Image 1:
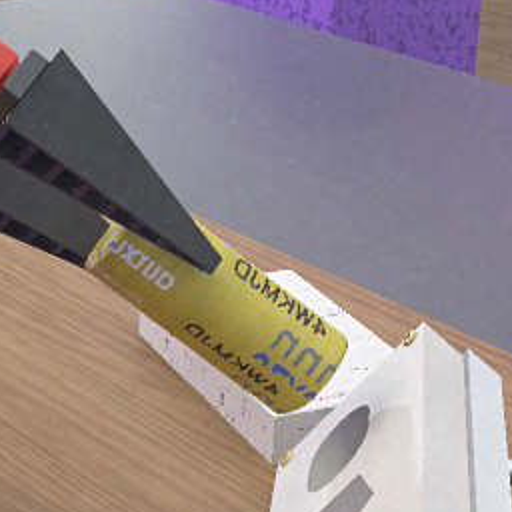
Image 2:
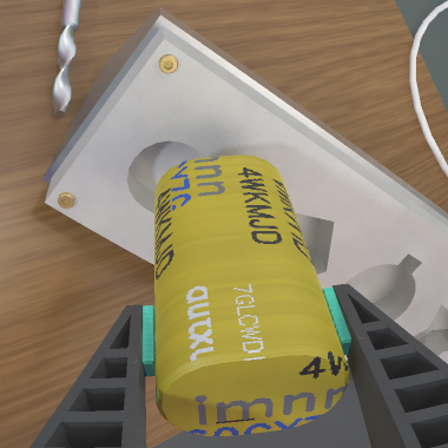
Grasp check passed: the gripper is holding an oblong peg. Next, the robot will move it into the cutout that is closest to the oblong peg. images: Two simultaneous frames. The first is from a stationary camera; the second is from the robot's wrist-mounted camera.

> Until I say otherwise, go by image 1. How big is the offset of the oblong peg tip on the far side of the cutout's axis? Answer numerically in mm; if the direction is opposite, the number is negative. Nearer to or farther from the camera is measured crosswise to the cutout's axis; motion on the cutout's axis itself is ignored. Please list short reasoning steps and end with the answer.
Image 1: leading end at (314, 377), cutout at (338, 448)
Image 2: leading end at (219, 194), cutout at (182, 187)
Let g be the gap along the axis, d the offset away from image 1's camera, and s the offset downward in image 1
s ≈ -11.4 mm
In image 1 it looks 18.9 mm out along the axis: 0.96 g + 0.27 d = 18.9
In image 2 it looks 10.4 mm across the axis (right is positive): -0.93 d - 0.37 s = 10.4
Solving: g = 21.6 mm, d = -6.6 mm
=> -6.6

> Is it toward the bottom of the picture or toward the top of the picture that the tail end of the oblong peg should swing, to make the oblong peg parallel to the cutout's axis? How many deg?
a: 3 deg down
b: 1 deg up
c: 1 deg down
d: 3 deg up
d

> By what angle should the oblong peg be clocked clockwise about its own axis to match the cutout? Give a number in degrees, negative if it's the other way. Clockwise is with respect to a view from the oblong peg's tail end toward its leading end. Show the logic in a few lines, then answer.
Across its leading end, its midline runs from (293, 411) to (335, 344)
Matched to the cutout, that would run from (288, 406) to (340, 348)
So it's rolled about 40° counterclockwise
=> 40
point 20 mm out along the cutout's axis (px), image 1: (289, 406)
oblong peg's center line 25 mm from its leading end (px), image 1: (249, 328)
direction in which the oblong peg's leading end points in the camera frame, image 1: [0.77, 0.61, 0.19]
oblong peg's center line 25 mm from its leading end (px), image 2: (228, 246)
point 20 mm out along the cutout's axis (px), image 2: (187, 219)
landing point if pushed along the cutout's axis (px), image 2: (211, 161)
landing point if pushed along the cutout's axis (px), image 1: (367, 423)

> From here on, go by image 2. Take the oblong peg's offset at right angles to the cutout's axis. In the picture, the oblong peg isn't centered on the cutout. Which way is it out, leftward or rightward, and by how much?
Rightward, 10.9 mm

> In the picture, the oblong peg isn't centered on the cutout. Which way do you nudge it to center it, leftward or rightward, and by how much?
Leftward, 10.9 mm
